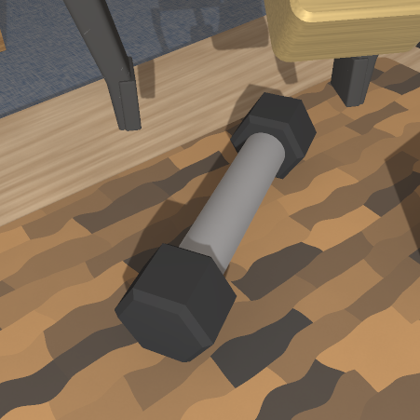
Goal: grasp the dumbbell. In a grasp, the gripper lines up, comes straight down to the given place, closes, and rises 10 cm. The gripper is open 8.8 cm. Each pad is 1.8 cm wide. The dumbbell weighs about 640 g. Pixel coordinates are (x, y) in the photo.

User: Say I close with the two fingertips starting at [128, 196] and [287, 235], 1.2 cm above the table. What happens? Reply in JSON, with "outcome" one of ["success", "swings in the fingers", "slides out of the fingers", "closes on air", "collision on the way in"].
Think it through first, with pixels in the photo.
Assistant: Way in: clear.
The fingers overlap it by 2.0 cm from their tips.
Width at the pads: 2.3 cm
Once gripped, the pads press on it head-on.
Weight: about 640 g
Center of mass: [232, 205], 0.3 cm horizontally from the middle of where it's gripped
The pads can hold that.
Answer: {"outcome": "success"}
